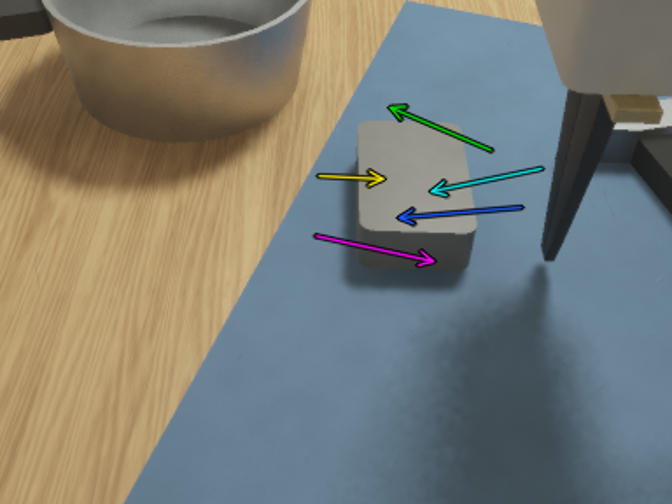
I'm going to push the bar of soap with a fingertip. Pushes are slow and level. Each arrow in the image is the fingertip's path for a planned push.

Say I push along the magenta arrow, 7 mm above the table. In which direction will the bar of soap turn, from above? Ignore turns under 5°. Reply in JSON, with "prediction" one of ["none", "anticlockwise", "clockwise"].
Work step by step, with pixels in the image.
The push goes from (316, 236) to (433, 261).
In the image, it goes mostly right.
The center of mass is at (411, 191). Projected to the push's height, it's at (410, 199).
The push's line passes below the center of mass.
Pushing right, below the center of mass, turns it counterclockwise.
Answer: {"prediction": "anticlockwise"}
